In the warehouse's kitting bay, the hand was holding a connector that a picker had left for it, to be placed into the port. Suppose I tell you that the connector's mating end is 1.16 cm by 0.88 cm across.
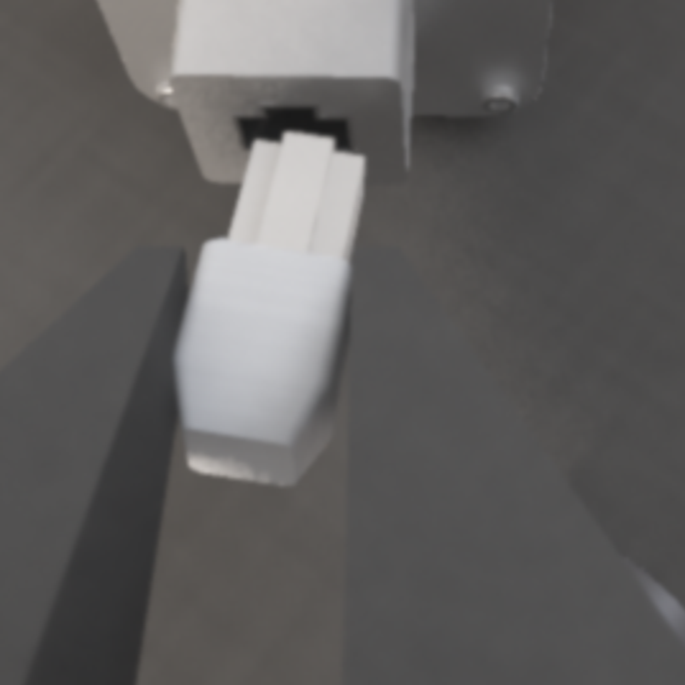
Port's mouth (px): (295, 133)
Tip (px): (310, 166)
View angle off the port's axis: 60°
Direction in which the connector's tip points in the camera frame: [0.17, -0.85, 0.50]
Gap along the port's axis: 5 mm
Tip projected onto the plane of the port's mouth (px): (314, 123)
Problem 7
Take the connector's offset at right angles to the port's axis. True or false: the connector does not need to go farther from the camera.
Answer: False
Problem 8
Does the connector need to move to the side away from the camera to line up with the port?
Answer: Yes
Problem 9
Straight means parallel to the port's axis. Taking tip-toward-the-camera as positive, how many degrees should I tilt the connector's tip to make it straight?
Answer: 7 degrees
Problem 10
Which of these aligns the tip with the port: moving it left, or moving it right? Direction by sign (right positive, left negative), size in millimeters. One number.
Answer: -2
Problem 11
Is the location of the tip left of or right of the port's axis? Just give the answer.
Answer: Right
